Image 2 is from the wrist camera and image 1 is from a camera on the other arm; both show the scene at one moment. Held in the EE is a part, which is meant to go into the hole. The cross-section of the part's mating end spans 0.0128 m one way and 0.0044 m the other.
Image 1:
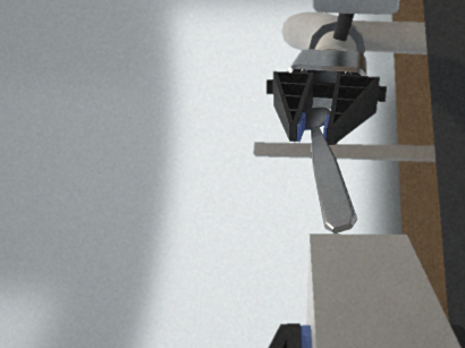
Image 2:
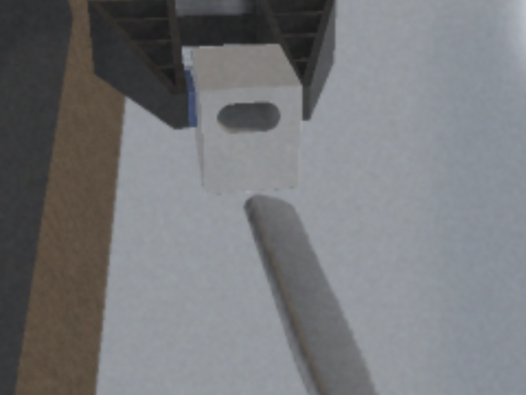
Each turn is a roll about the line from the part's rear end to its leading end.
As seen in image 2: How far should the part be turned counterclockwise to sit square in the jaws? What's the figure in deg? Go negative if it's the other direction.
19
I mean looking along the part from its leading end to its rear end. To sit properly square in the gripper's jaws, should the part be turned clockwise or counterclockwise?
Clockwise
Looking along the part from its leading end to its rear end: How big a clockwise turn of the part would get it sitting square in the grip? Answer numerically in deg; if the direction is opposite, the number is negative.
19
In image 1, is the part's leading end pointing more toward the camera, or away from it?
Toward
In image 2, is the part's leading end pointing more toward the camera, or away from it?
Away
